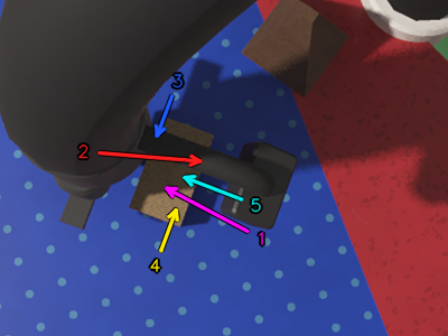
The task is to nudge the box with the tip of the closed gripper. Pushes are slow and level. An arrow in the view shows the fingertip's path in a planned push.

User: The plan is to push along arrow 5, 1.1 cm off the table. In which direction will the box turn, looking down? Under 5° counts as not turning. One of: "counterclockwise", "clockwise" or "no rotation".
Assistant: no rotation
